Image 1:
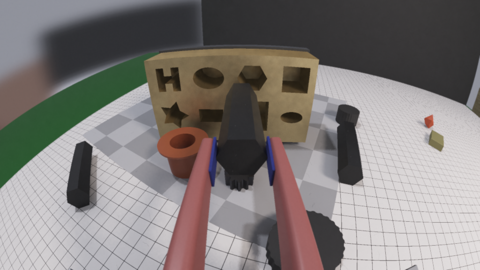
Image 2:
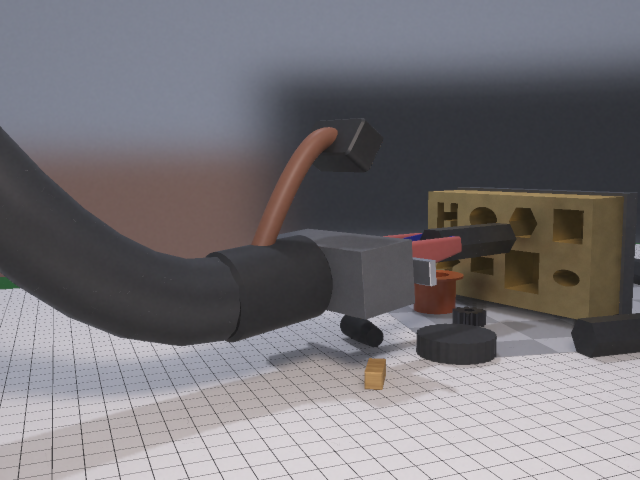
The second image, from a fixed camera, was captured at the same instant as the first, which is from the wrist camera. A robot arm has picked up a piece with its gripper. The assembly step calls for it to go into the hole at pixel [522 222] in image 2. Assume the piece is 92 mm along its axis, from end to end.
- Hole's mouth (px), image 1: (252, 78)
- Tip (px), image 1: (241, 95)
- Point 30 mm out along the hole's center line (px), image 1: (252, 88)
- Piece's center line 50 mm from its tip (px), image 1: (241, 120)
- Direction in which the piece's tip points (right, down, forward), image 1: [0.00, -0.54, 0.84]
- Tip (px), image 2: (502, 237)
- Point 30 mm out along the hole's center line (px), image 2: (500, 224)
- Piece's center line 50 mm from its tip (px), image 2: (465, 241)
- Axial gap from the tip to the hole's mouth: 14.3 mm
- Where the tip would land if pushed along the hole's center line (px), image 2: (513, 236)
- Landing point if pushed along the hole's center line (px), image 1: (242, 90)
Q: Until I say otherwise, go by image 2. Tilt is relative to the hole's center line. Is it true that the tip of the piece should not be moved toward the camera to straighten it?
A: No
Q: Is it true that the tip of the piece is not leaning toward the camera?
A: Yes
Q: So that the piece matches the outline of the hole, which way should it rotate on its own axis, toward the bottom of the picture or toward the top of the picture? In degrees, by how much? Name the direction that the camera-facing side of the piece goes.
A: 0 deg
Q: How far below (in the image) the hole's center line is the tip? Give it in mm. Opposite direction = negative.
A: 11.0
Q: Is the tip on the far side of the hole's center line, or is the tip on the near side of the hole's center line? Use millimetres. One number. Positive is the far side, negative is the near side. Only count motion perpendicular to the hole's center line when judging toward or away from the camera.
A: 11.8
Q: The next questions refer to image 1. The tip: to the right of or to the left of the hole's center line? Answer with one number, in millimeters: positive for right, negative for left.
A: -8.9
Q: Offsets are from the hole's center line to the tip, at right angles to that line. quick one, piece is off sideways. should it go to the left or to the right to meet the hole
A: to the right
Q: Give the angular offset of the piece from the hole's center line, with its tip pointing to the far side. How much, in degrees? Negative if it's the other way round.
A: 1
